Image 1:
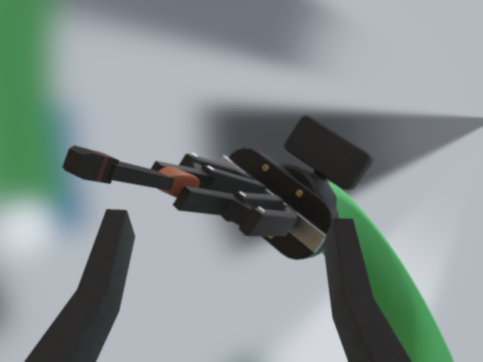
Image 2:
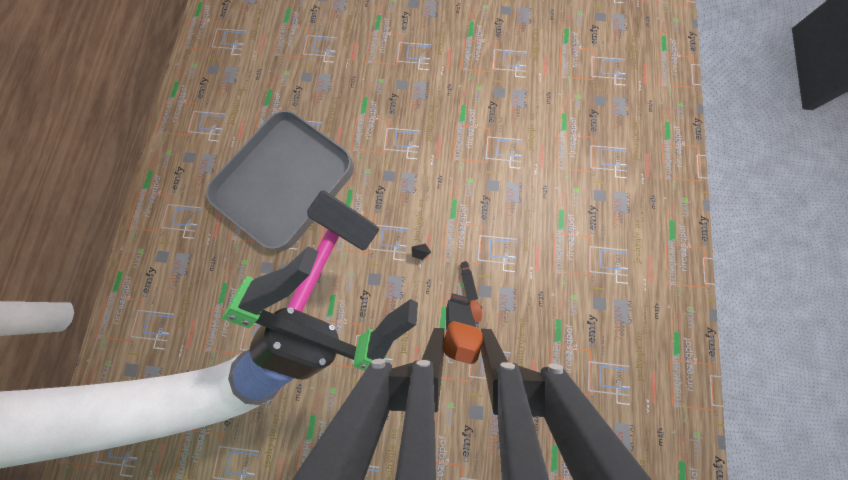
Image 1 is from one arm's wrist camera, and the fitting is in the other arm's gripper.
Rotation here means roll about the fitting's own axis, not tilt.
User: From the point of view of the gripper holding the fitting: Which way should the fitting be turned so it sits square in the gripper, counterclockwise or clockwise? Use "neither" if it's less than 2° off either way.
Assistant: Counterclockwise
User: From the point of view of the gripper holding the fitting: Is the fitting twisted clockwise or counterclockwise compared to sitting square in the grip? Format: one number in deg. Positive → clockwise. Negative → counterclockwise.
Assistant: 15
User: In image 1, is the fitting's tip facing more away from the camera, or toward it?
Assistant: Toward
